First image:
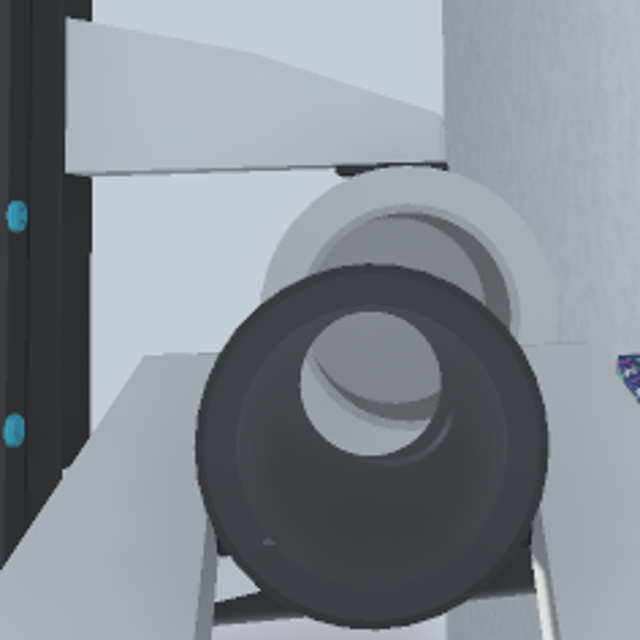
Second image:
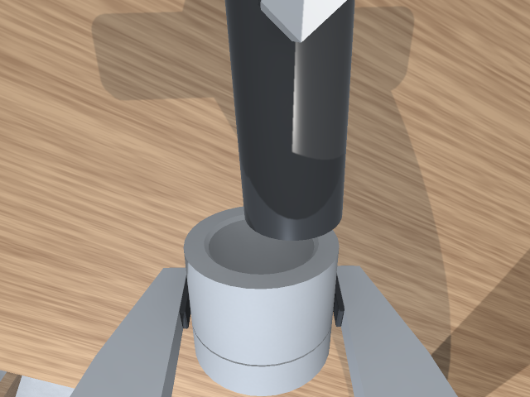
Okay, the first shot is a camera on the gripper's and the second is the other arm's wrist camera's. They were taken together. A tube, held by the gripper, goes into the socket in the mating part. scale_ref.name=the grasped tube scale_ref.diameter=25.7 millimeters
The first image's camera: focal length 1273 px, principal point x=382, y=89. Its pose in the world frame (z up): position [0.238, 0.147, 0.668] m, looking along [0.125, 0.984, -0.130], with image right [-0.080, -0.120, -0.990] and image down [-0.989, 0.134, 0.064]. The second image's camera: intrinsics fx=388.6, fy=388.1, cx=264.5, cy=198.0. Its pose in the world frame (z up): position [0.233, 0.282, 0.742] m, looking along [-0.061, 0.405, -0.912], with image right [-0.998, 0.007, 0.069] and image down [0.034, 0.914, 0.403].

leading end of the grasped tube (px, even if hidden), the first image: x=370, y=382
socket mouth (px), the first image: x=410, y=316
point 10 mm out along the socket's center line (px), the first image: x=417, y=319
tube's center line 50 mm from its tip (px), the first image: x=371, y=407
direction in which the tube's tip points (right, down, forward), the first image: [-0.01, 0.18, 0.98]
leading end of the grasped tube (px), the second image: x=292, y=211
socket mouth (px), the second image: x=261, y=239
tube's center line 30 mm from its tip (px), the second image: x=291, y=99
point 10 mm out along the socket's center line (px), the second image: x=261, y=209
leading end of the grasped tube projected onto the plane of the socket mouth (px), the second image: x=291, y=252
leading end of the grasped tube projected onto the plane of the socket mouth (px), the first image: x=364, y=374
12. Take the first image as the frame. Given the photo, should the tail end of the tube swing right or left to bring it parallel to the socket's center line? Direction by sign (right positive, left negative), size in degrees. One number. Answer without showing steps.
4
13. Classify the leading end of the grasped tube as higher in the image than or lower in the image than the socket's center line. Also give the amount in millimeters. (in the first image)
lower, 8.6 mm
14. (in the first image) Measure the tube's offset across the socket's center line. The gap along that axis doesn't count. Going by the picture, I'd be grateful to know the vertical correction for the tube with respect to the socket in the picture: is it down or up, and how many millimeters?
Up, 8.6 mm
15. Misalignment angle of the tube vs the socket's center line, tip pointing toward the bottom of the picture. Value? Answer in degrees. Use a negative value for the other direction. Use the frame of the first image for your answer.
3
